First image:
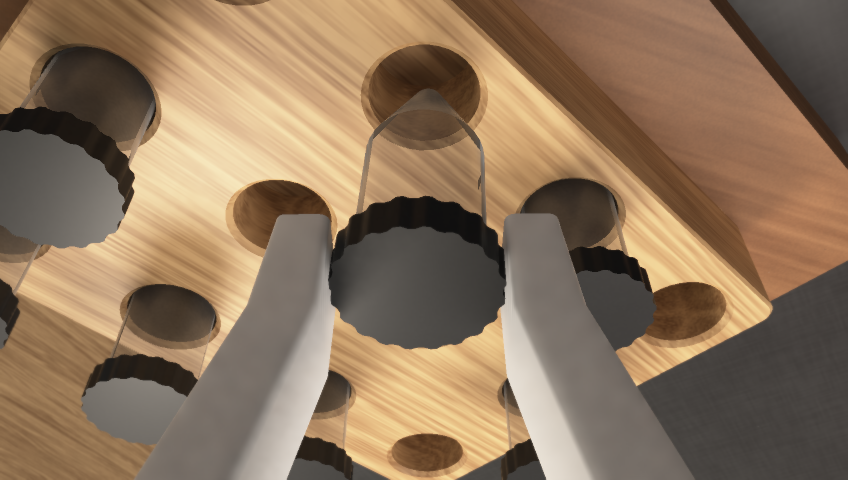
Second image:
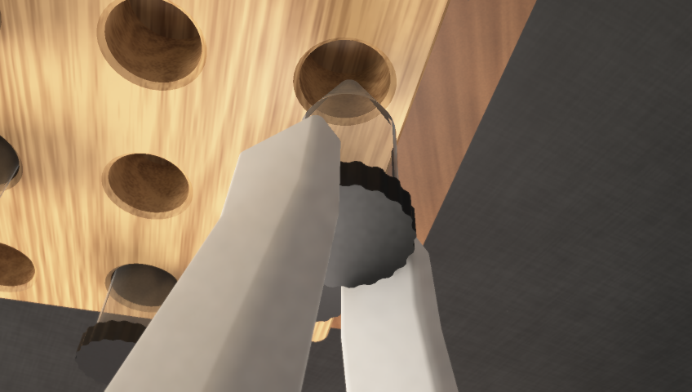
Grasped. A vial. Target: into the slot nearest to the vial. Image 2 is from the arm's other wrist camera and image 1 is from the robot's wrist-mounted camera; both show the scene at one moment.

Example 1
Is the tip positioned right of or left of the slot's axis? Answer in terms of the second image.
Right

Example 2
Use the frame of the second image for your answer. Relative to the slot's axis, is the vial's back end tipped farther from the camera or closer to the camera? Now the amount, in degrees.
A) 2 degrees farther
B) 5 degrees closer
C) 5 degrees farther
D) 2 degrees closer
D

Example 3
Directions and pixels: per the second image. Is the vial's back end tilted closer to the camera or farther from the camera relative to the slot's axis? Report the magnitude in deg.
Closer, 2 degrees
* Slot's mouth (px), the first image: (424, 98)
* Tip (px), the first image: (428, 100)
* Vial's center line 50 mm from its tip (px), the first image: (419, 248)
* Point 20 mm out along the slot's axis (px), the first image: (424, 149)
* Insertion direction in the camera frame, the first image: [0.00, -0.68, 0.73]
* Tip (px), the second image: (349, 89)
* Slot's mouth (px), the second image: (344, 84)
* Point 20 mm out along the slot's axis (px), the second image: (344, 125)
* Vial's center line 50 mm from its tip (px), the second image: (344, 205)
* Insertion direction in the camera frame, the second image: [0.01, -0.68, 0.73]
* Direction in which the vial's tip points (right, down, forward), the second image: [0.03, -0.66, 0.75]
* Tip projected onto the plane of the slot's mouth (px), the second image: (349, 84)
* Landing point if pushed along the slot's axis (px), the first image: (428, 95)

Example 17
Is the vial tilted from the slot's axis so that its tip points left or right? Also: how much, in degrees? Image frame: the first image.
Right, 2 degrees

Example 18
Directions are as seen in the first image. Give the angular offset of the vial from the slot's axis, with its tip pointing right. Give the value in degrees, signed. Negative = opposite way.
2
